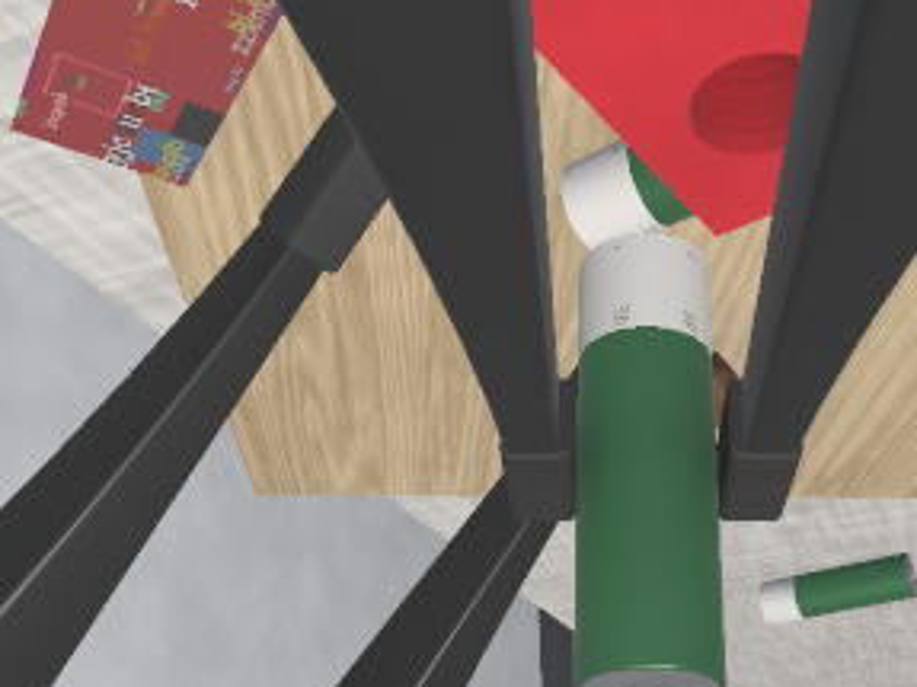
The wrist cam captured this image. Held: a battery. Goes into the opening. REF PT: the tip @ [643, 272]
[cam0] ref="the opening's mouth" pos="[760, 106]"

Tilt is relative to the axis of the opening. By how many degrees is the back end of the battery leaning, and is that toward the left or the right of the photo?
3°, toward the left.

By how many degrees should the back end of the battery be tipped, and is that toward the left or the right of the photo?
3°, toward the right.

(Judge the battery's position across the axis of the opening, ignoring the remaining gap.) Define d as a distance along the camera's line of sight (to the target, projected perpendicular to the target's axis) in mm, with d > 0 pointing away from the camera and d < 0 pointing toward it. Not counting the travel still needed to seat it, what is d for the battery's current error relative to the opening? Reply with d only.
5.3

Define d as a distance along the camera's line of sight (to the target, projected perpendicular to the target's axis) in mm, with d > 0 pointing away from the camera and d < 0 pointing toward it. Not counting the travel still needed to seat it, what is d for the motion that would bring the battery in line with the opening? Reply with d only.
-5.3

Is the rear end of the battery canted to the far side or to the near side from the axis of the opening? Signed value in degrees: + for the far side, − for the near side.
-3

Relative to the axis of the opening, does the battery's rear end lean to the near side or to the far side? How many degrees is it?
near side, 3°

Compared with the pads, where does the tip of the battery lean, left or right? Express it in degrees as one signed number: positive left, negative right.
0

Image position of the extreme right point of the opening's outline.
[834, 96]

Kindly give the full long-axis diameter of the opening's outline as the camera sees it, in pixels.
147 px

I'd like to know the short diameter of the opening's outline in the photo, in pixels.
99 px

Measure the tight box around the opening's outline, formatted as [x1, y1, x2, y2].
[688, 52, 834, 155]

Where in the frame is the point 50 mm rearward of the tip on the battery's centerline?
[648, 556]

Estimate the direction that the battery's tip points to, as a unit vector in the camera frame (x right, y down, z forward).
[0.00, -0.91, 0.41]

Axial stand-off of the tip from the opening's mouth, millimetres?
25.3 mm

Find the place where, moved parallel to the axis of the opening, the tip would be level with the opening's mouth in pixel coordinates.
[634, 146]
